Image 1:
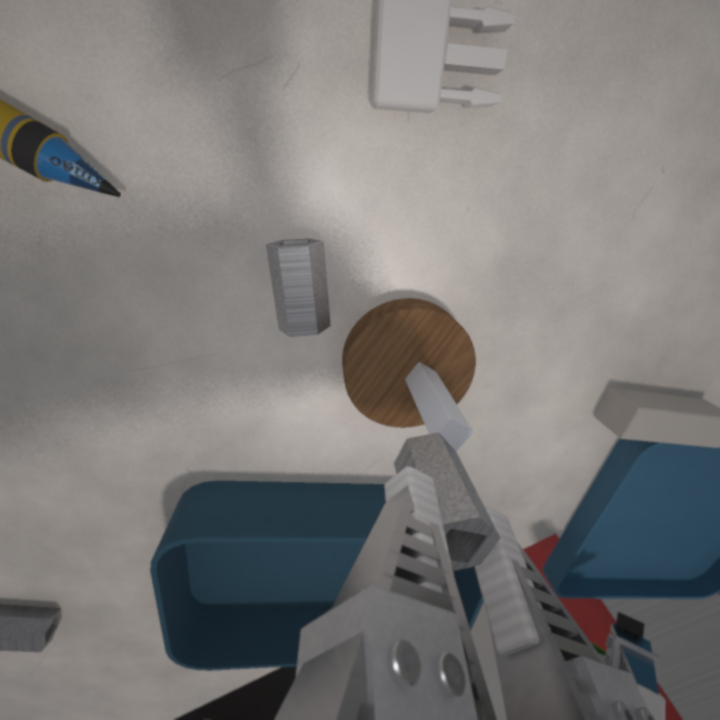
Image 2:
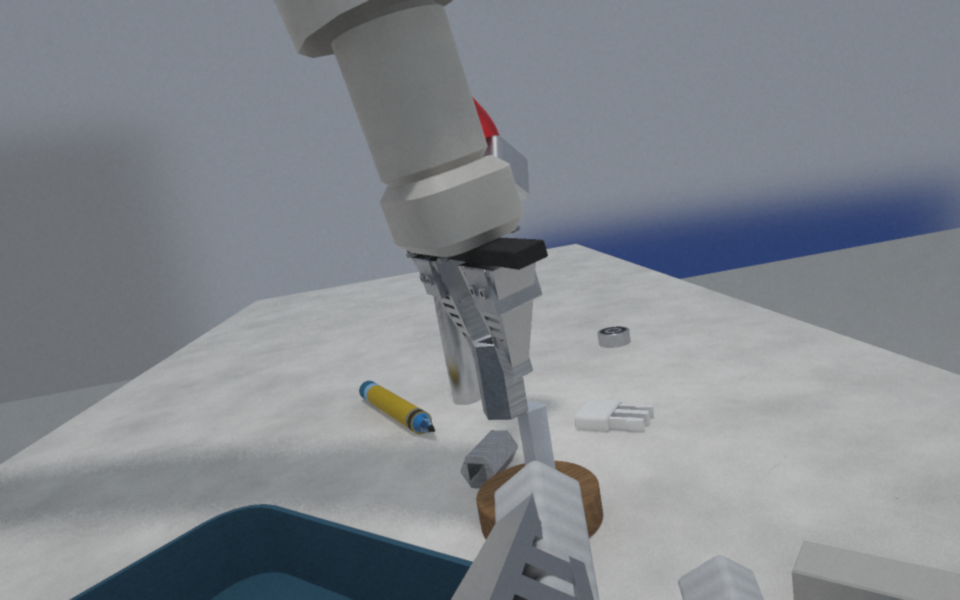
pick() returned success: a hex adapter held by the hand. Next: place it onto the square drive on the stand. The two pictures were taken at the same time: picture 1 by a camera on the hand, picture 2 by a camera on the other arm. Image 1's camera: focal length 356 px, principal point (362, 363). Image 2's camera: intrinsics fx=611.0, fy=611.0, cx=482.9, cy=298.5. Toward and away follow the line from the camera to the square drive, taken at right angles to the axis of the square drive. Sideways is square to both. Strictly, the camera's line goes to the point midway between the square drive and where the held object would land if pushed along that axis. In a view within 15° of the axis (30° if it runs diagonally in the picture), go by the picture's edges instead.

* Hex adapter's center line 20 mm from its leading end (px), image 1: (444, 508)
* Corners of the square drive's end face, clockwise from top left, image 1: (451, 418), (474, 431), (454, 453), (431, 441)
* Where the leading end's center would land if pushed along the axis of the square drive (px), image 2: (505, 412)
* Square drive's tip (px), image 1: (452, 436)
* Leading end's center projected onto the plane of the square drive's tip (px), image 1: (424, 456)
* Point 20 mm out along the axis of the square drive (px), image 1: (478, 485)
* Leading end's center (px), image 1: (424, 456)
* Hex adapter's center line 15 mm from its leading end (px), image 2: (500, 377)
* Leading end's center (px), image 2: (505, 411)
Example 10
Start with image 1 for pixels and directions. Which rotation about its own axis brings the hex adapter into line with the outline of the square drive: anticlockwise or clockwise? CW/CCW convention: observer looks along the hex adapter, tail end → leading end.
Clockwise
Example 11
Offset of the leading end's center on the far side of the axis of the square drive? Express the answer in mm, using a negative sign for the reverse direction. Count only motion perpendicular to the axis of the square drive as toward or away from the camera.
3
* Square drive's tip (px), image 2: (530, 406)
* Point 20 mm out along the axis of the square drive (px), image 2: (523, 360)
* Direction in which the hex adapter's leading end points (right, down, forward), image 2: [0.16, 0.97, 0.18]
